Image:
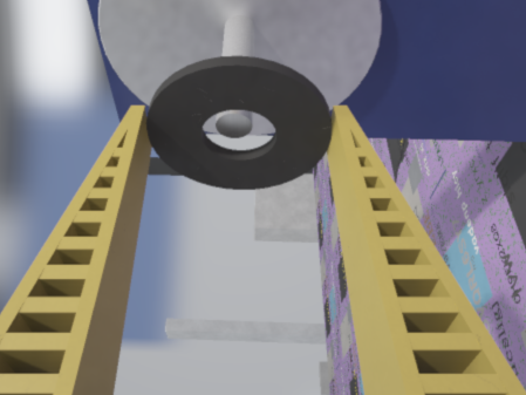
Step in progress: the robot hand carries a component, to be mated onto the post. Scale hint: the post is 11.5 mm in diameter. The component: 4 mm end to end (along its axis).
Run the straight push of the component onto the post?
Yes. It's lined up and straight, so push it straight on.
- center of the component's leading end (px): (239, 126)
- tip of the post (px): (233, 126)
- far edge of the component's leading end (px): (236, 179)
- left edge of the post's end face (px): (215, 125)
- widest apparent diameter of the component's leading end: 182 px
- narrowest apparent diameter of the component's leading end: 124 px
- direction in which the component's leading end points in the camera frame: [0.04, -0.74, 0.67]
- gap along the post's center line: 3.3 mm
